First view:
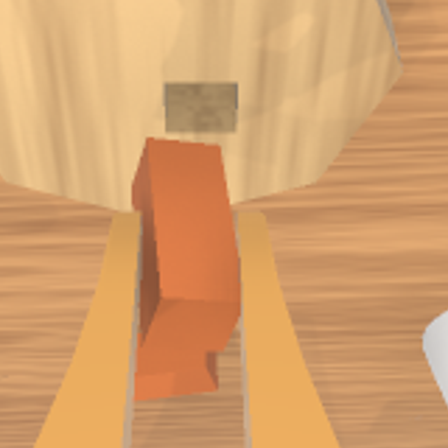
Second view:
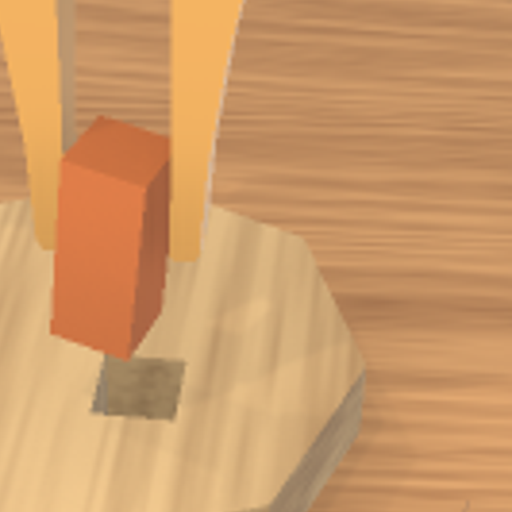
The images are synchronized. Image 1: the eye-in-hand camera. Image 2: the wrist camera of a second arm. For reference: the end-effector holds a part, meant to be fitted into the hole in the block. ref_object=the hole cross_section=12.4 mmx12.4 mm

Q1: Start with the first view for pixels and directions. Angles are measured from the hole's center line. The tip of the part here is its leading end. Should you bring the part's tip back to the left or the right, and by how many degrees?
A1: The right, 6°
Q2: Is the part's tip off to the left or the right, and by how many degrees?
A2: The left, 6°
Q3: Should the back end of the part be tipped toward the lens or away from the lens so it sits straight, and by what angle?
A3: Away from the lens, 3°
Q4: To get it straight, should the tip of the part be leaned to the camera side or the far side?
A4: Lean it 3° to the camera side.
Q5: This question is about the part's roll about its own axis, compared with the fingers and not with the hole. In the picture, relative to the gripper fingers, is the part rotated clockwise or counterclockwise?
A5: It's rotated clockwise.
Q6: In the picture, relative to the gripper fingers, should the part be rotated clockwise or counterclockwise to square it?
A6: It should be rotated counterclockwise.
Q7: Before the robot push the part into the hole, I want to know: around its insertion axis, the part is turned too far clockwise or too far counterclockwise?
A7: Too far clockwise
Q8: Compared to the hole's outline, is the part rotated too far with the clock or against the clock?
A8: with
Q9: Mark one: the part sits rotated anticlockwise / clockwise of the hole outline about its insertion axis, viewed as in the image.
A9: clockwise
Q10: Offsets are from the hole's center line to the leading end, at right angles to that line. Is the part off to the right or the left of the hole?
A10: It's off to the left.
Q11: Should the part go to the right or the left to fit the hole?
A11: It should go to the right.
